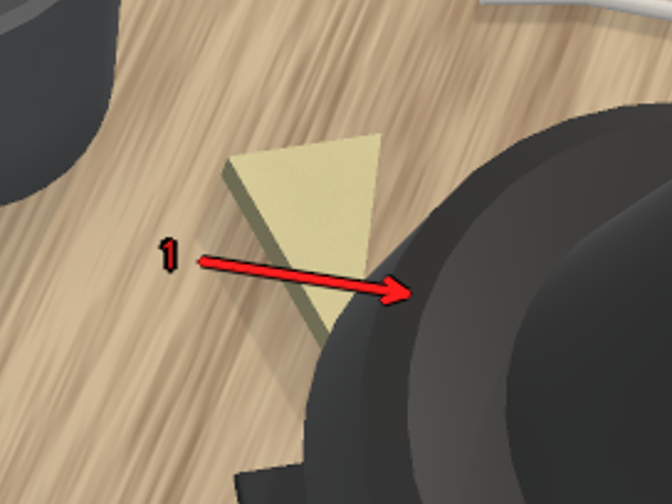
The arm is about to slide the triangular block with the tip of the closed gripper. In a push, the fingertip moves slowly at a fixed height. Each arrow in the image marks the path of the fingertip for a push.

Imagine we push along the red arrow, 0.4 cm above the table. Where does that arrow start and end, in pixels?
From (202, 261) to (405, 293)

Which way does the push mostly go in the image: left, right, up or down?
right

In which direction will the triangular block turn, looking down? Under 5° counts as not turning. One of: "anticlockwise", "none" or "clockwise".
anticlockwise
